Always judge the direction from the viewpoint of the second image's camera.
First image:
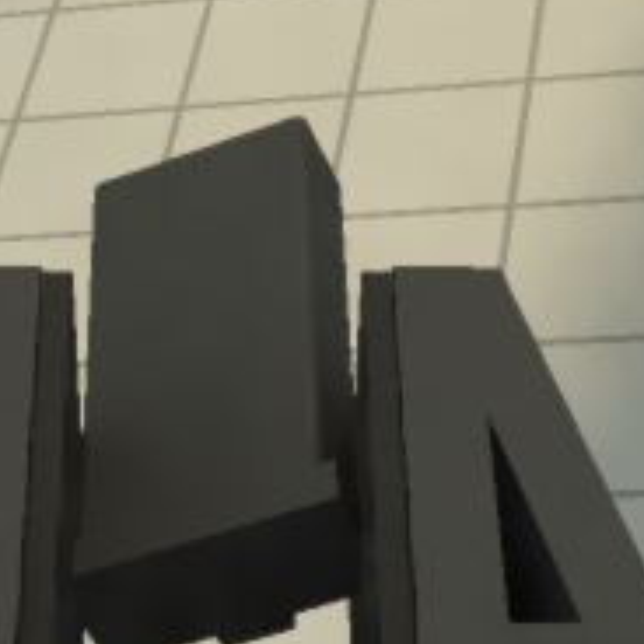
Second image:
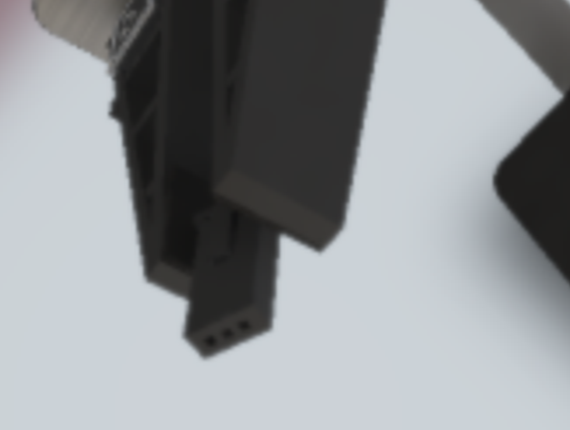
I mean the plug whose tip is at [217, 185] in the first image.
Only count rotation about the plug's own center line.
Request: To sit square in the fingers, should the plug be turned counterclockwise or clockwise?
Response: Counterclockwise
